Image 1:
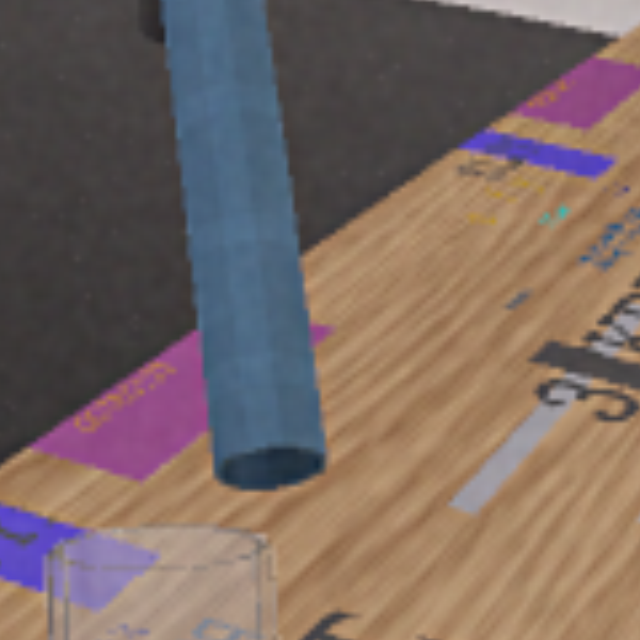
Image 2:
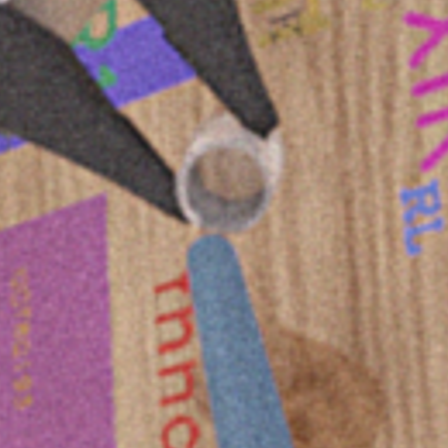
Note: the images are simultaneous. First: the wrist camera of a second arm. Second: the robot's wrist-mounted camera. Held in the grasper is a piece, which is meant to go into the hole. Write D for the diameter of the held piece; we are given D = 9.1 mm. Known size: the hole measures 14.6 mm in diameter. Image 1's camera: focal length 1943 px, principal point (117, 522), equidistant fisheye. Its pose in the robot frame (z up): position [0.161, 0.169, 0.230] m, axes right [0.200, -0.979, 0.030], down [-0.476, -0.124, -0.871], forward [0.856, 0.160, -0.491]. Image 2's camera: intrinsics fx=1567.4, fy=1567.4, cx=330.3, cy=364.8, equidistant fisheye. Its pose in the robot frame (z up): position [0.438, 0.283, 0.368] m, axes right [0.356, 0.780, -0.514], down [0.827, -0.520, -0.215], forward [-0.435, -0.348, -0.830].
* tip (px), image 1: (271, 468)
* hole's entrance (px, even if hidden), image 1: (159, 549)
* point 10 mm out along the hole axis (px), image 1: (154, 421)
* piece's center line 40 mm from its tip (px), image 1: (219, 54)
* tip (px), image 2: (211, 259)
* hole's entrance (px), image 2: (224, 187)
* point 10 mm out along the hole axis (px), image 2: (221, 197)
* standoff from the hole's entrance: 8 mm
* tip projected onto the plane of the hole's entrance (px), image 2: (215, 250)
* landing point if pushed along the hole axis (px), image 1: (276, 563)
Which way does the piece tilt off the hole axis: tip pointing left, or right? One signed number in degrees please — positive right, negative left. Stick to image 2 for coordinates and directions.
-8
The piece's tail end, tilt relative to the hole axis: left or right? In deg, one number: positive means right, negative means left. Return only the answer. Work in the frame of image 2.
8
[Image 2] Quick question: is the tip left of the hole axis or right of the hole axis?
left
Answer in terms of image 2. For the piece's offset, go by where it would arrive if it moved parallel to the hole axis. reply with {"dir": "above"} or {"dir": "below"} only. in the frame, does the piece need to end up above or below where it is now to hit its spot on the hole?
{"dir": "above"}
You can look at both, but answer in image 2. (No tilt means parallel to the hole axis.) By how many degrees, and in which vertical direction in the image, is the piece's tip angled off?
4° up
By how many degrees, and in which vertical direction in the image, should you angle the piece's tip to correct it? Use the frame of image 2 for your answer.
4° down
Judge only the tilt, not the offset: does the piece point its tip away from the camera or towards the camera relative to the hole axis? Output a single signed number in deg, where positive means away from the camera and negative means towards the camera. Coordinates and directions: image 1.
-8
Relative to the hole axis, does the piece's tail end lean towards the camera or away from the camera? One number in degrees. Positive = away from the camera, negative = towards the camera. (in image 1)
8
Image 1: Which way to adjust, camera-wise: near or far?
Near.
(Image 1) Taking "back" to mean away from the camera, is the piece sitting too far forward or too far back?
too far back
